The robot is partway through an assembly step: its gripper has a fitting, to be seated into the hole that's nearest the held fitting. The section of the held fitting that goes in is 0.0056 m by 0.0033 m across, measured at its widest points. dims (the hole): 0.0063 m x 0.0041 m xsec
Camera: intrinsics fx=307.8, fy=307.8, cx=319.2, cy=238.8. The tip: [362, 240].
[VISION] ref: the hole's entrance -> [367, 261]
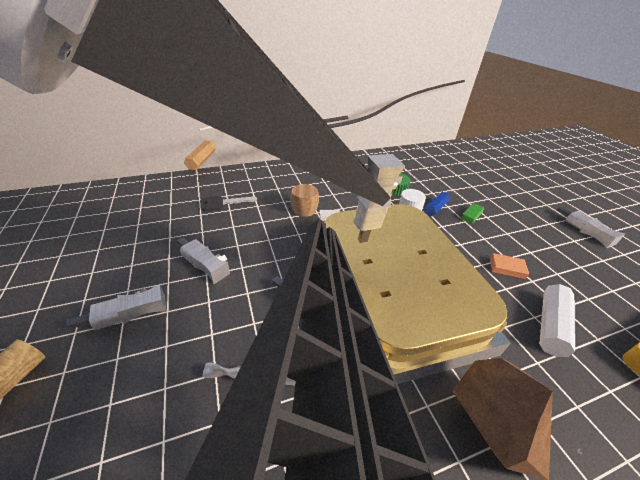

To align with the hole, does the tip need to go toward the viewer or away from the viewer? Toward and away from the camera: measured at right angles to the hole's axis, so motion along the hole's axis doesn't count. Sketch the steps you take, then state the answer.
Tip at [362, 240], hole at [367, 261]
Gap along the axis ≈ 18.4 mm
Pushed straight in, it lands at [358, 261]
Its miss has a component of 2.0 px toward the viewer
Scale that way ≈ 1.06 px/mm
Offset = 2.0 / 1.06 = 1.9 mm
Answer: away
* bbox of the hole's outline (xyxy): [362, 258, 373, 264]
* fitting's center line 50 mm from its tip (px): [383, 169]
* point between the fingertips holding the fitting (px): [378, 191]
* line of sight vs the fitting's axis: 49°
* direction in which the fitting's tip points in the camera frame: [-0.12, 0.73, 0.67]
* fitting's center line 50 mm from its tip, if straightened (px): [375, 166]
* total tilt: 5°
